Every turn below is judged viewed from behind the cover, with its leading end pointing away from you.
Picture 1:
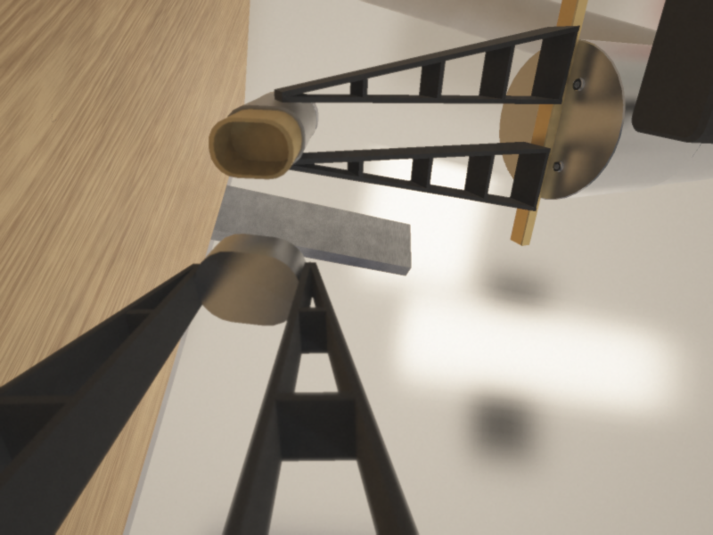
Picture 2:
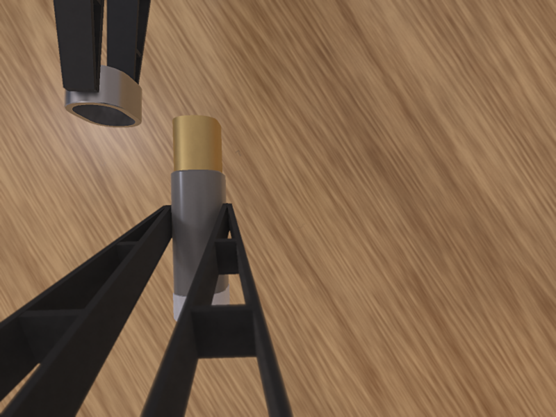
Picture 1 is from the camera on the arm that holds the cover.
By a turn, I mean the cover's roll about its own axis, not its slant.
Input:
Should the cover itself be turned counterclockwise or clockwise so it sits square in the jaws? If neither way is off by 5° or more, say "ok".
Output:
Counterclockwise
